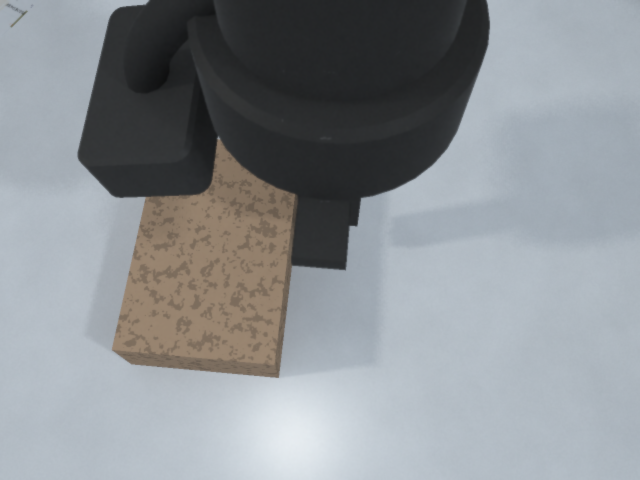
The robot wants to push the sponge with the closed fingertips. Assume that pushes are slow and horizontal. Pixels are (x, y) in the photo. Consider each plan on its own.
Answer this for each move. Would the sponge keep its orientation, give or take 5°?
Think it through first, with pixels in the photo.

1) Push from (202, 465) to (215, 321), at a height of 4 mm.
Center of mass: (217, 253)
The line of the push goes through the center of mass.
That leaves almost no lever to turn it.
Answer: Yes

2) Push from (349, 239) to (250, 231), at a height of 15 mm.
Center of mass: (217, 253)
Looking along the push, its line passes 12 mm right of the center of mass.
Pushing on the right turns it counterclockwise.
Answer: No

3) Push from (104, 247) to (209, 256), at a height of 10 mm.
Center of mass: (217, 253)
The line of the push goes through the center of mass.
That leaves almost no lever to turn it.
Answer: Yes

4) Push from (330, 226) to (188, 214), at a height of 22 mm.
Center of mass: (217, 253)
Looking along the push, its line passes 15 mm right of the center of mass.
Pushing on the right turns it counterclockwise.
Answer: No

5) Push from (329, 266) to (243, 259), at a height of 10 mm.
Center of mass: (217, 253)
The line of the push goes through the center of mass.
That leaves almost no lever to turn it.
Answer: Yes

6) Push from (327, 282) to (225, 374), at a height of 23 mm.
Center of mass: (217, 253)
Looking along the push, its line passes 48 mm left of the center of mass.
Pushing on the left turns it clockwise.
Answer: No

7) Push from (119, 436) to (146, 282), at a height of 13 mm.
Center of mass: (217, 253)
Looking along the push, its line passes 31 mm left of the center of mass.
Pushing on the left turns it clockwise.
Answer: No

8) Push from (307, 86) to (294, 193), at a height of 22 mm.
Center of mass: (217, 253)
Looking along the push, its line passes 33 mm left of the center of mass.
Pushing on the left turns it clockwise.
Answer: No
